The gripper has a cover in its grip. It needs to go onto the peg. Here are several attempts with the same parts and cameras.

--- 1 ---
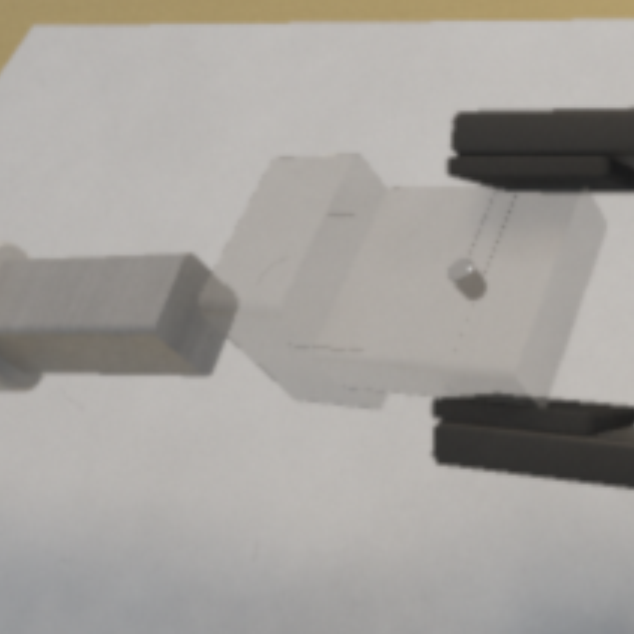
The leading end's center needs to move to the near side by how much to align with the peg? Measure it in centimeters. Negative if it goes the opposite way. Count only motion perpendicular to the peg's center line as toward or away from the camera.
+0.42

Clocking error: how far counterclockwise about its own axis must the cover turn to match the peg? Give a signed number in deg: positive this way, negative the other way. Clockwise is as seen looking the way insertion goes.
+1.8

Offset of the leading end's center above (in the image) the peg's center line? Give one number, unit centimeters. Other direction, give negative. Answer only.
+0.40

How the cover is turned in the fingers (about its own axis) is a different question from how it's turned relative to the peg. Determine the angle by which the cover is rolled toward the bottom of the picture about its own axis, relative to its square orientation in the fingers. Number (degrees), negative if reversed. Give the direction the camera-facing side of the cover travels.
-31.6
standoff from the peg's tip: 1.01 cm

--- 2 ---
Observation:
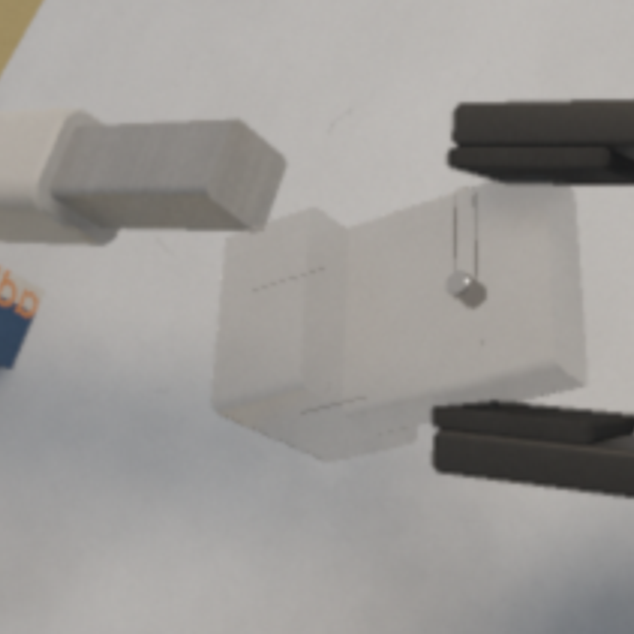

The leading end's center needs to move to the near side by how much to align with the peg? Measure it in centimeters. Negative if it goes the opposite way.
-0.99

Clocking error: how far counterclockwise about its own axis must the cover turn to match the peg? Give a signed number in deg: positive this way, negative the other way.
-1.9

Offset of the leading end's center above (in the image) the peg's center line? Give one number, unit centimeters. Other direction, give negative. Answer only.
-2.19

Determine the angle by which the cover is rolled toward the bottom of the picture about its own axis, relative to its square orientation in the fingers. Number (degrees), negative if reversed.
-21.0
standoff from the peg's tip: 1.54 cm

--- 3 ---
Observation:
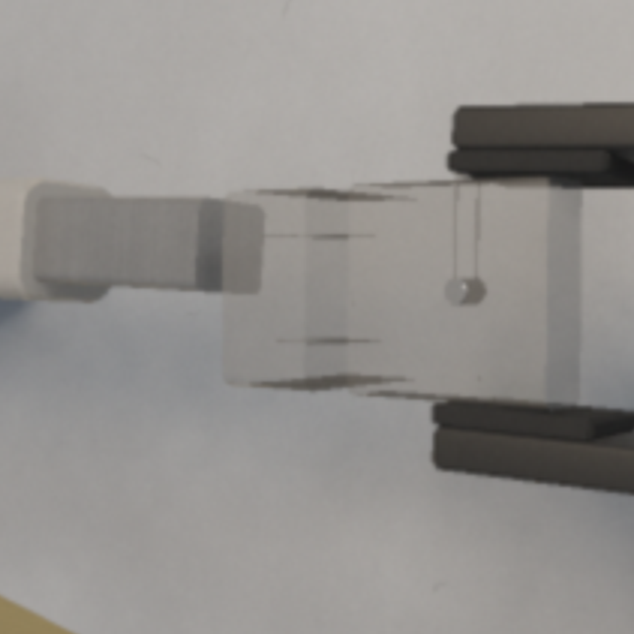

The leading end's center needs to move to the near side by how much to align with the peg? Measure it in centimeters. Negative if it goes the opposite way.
-0.16

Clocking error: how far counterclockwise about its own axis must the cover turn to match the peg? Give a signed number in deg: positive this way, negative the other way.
-2.8

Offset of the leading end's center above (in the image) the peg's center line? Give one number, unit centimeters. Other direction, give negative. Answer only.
-0.47

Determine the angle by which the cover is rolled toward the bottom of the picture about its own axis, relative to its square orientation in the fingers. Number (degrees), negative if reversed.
+2.8
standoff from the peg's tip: 1.11 cm
